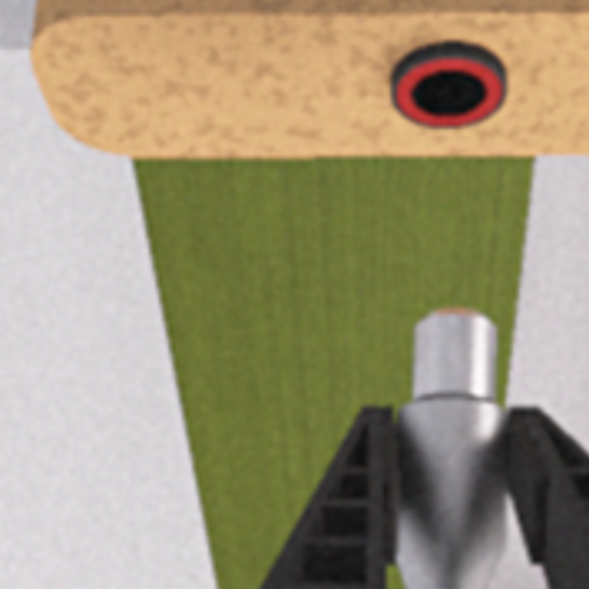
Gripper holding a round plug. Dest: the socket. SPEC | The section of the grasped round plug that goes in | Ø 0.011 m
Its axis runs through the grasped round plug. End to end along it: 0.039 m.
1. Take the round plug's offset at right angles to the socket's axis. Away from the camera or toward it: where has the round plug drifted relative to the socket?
Toward it

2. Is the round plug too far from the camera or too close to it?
Too close to the camera, by 2 mm.

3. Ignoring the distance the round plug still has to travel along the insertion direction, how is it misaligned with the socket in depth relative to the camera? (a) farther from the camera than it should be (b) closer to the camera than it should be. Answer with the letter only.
b

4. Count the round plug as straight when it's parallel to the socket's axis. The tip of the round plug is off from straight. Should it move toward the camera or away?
away

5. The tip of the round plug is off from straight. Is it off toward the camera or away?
toward

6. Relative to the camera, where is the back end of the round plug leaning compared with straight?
Away from the camera

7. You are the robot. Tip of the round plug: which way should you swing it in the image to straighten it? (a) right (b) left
b

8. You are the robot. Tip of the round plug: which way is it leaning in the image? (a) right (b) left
a
